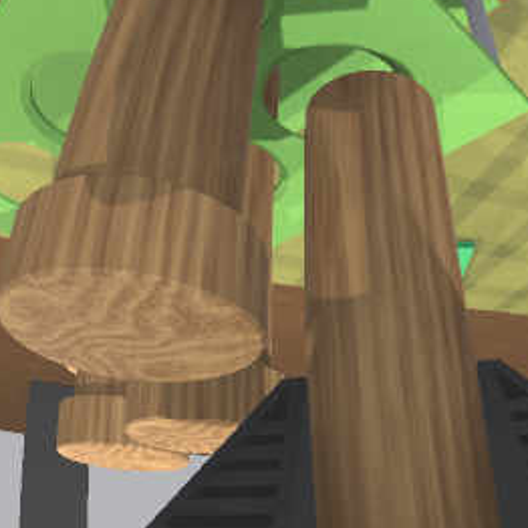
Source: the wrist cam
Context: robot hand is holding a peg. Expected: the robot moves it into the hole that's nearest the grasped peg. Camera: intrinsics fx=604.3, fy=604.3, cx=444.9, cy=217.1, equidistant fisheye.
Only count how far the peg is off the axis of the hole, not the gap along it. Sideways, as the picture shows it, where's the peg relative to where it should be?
Too far right

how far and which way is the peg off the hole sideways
8 mm right

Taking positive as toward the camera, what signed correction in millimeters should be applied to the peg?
-1 mm

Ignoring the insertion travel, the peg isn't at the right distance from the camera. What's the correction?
Move it farther from the camera.
